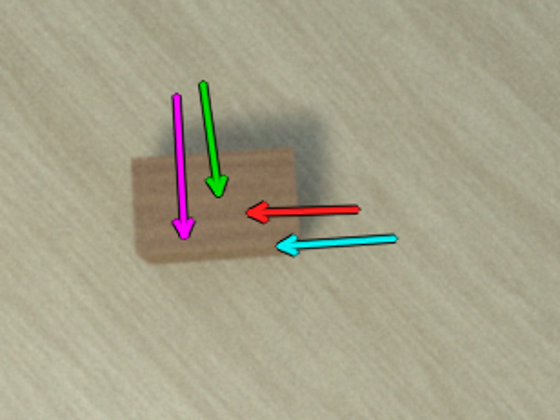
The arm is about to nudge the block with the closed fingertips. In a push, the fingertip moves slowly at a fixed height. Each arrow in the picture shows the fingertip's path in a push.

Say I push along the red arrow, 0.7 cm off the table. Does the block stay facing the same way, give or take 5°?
Yes.
